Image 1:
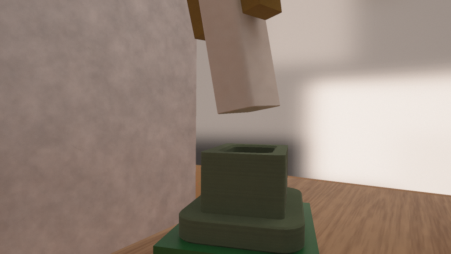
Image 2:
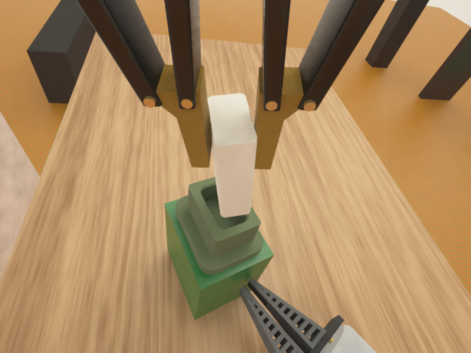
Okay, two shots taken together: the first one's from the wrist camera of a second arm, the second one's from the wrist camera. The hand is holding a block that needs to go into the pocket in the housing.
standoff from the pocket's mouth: 20 mm
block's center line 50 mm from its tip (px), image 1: (234, 12)
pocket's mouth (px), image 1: (250, 148)
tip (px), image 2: (232, 193)

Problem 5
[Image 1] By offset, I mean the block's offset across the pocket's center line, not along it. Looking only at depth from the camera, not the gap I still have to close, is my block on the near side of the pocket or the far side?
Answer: It's on the near side.

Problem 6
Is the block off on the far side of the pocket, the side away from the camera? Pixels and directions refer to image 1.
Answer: No
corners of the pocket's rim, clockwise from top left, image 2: (199, 188), (226, 180), (249, 219), (220, 230)
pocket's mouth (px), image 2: (223, 203)
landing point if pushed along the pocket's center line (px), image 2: (228, 209)

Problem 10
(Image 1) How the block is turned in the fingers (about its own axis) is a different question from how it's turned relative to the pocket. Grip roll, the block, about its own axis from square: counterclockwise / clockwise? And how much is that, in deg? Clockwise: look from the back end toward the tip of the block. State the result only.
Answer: counterclockwise, 11°

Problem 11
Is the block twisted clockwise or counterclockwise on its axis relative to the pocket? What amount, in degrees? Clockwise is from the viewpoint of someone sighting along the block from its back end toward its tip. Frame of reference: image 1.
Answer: clockwise, 18°

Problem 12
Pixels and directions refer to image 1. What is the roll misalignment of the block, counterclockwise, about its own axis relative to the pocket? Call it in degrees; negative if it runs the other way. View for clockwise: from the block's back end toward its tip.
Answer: -18
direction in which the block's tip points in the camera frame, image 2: [0.00, 0.58, 0.82]

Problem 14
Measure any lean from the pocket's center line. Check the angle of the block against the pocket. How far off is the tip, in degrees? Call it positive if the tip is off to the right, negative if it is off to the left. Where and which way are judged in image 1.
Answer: +10°

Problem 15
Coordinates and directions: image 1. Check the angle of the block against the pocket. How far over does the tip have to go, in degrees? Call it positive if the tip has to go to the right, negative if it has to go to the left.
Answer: -10°
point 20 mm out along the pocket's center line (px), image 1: (250, 109)
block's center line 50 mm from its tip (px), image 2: (231, 144)
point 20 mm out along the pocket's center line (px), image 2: (227, 187)
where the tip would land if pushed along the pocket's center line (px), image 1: (250, 149)
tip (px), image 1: (250, 109)

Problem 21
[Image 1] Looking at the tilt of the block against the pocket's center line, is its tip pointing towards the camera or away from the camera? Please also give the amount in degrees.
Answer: towards, 1°

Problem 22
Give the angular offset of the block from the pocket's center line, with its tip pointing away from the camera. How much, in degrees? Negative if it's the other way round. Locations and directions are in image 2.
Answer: +6
